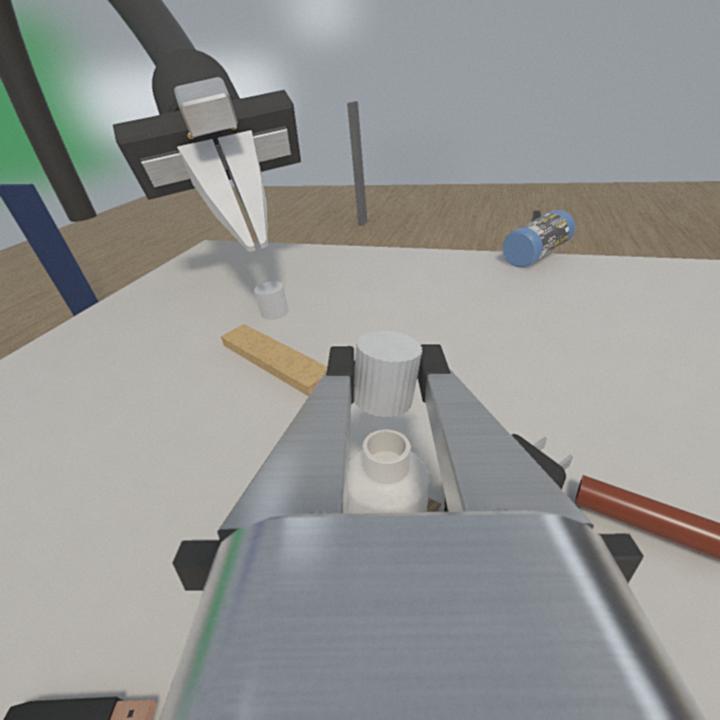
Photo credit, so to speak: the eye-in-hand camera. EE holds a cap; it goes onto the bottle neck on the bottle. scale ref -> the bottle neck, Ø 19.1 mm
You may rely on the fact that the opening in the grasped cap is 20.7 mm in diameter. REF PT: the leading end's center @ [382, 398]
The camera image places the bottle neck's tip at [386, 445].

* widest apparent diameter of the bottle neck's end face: 48 px
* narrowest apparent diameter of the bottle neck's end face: 34 px
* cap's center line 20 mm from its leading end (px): [387, 355]
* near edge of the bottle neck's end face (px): [386, 462]
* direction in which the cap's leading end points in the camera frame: [-0.08, 0.87, 0.49]
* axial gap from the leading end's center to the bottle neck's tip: 1.41 cm
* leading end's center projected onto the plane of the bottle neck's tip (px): [382, 424]
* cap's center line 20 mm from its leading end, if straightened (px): [382, 355]

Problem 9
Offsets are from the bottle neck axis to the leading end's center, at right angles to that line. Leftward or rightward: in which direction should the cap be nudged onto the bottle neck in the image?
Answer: Rightward

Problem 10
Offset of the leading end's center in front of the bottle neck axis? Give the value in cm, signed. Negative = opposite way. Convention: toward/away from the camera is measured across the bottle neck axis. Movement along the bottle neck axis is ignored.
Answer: -1.22

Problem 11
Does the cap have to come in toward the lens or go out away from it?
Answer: in

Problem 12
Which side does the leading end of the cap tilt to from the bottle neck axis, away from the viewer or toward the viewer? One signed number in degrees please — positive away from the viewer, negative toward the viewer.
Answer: -1

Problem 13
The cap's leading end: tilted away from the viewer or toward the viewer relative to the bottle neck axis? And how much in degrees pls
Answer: toward, 1°
